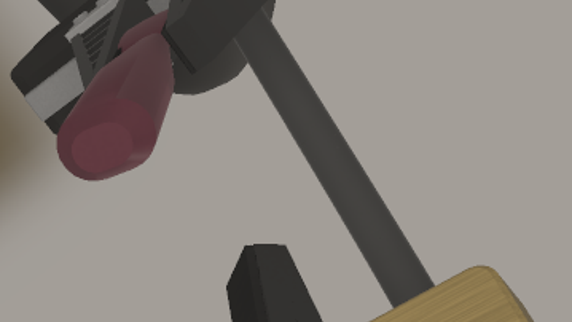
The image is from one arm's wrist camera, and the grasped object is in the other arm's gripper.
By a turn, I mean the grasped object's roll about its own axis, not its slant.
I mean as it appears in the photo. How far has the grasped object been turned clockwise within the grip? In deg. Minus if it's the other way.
14
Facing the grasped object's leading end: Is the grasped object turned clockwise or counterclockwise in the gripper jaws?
clockwise
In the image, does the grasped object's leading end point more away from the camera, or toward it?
toward
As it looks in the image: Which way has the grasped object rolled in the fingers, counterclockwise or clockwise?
clockwise
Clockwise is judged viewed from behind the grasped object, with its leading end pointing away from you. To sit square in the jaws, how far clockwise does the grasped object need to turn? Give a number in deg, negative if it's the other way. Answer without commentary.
14
